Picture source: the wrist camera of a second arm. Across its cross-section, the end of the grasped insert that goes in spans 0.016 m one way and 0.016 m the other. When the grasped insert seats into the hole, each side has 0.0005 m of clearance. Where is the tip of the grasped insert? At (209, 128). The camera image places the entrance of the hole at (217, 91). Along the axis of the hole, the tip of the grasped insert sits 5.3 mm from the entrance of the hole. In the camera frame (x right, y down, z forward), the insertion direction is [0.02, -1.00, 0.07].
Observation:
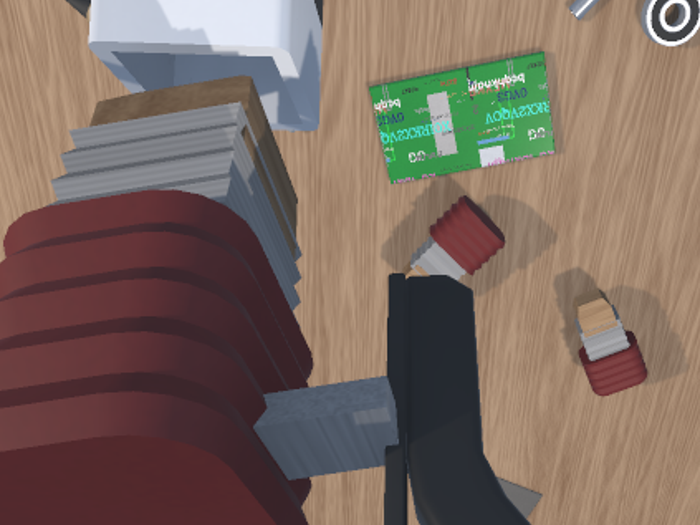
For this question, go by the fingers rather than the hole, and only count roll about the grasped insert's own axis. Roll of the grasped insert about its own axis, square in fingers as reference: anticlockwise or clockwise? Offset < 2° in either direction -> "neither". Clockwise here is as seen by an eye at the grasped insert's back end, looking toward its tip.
anticlockwise

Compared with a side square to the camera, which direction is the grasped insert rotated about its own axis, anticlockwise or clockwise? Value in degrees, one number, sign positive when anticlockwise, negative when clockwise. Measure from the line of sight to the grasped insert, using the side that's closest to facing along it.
29

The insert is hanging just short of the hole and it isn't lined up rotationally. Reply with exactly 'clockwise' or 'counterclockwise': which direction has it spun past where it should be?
counterclockwise

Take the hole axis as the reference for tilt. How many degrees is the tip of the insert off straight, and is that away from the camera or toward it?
33°, away from the camera

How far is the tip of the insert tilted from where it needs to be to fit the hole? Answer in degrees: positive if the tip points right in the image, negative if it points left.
+4°

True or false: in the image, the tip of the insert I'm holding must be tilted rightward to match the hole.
False

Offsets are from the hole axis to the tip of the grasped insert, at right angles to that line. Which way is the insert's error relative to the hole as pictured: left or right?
Left

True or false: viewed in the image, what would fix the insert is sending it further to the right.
True

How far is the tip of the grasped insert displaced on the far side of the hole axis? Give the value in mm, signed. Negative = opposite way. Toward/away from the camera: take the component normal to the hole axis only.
-1.9

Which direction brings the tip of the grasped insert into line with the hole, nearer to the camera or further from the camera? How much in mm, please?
1.9 mm further

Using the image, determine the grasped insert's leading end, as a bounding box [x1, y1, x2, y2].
[138, 75, 273, 176]

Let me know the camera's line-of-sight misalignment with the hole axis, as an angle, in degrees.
66

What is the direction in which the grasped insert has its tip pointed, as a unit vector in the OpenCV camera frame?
[-0.11, -0.81, 0.58]

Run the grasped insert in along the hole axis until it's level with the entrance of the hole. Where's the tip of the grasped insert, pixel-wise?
(211, 83)

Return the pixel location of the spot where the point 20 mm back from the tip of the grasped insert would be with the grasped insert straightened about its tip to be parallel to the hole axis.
(201, 301)

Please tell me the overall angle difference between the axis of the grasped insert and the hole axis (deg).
33
